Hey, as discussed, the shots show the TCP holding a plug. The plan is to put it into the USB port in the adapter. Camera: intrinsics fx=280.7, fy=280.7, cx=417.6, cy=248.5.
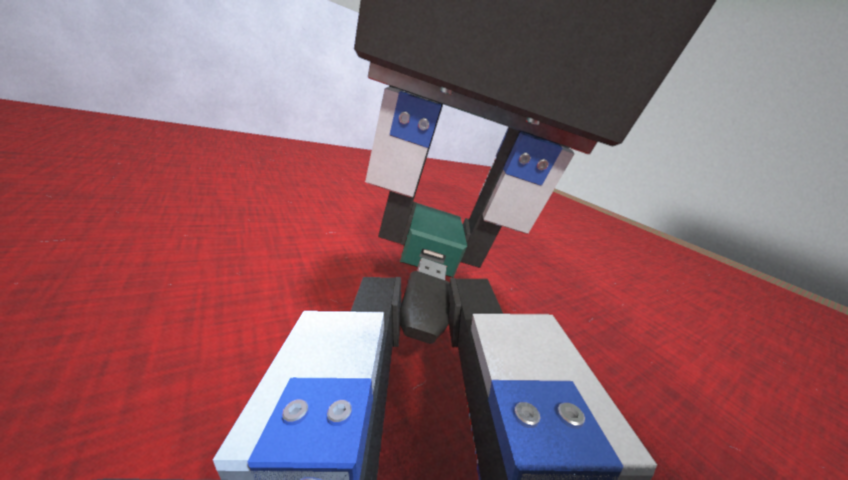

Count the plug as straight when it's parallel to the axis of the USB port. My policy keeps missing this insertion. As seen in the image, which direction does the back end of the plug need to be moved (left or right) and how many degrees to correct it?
Right, 5 degrees
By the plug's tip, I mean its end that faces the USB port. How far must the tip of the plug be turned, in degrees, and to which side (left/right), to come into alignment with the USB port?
5 degrees, left
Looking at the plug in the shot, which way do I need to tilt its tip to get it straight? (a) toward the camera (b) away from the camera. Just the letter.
b
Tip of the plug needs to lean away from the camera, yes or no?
Yes
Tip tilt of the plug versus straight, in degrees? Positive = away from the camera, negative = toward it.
-11°
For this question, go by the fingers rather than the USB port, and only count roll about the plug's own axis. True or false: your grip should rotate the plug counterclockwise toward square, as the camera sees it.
True
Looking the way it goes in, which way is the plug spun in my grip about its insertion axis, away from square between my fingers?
Clockwise
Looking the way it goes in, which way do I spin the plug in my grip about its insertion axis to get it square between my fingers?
Counterclockwise
